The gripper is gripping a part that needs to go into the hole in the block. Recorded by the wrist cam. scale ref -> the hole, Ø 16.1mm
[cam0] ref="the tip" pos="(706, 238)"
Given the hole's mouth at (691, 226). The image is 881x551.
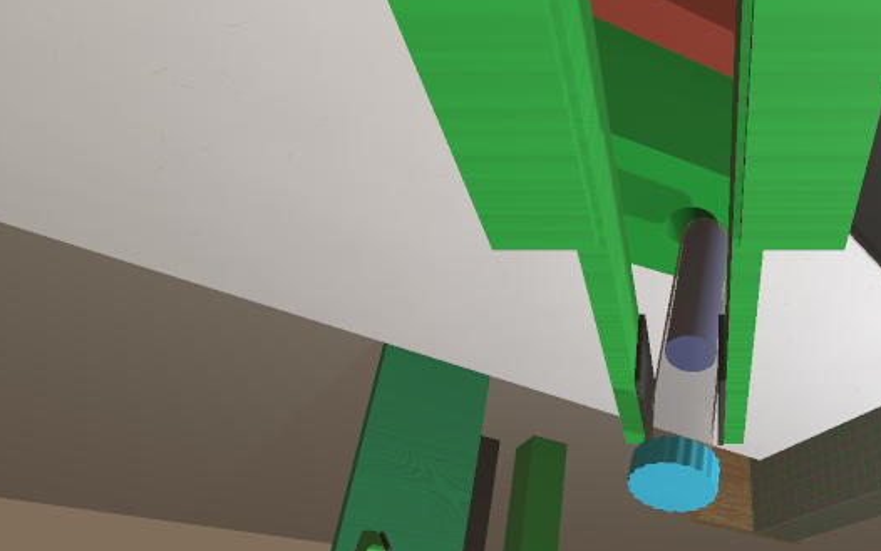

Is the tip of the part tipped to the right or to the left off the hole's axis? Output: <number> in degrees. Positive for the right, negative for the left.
5.8
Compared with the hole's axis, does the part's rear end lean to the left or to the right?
Left
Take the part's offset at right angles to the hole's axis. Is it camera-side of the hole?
Yes.
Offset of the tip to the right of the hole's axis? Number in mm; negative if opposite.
4
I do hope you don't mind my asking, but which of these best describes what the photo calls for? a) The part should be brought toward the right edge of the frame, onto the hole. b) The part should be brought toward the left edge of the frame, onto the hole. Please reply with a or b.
b
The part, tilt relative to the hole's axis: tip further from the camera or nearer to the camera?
Further
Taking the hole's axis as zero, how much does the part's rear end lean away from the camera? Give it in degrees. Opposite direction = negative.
-12.8
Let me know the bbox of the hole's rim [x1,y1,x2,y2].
[664, 207, 718, 244]
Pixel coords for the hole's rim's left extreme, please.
(664, 227)
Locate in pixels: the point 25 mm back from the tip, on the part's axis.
(698, 294)
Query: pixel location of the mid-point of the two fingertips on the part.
(685, 414)
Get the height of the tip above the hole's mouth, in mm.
8
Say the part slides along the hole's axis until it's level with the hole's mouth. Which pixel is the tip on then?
(705, 216)
